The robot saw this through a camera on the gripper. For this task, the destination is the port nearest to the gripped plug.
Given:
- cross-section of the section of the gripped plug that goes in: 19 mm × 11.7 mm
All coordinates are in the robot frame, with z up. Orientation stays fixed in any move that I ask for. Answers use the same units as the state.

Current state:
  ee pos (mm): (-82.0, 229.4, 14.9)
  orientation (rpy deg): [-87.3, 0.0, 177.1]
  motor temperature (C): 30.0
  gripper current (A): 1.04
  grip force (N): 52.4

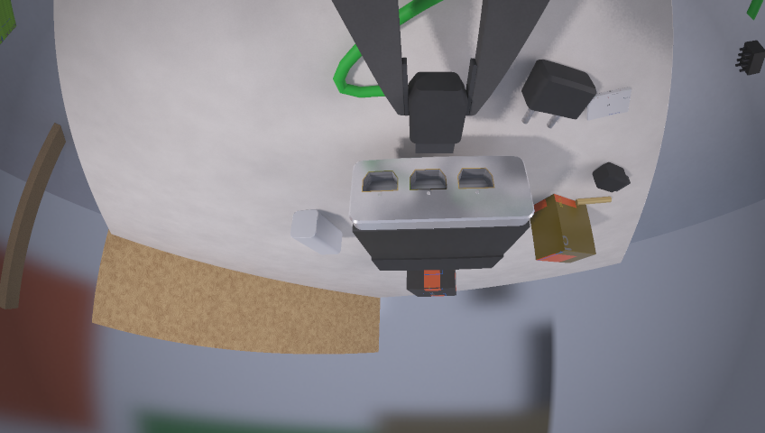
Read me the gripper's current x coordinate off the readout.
-82.0
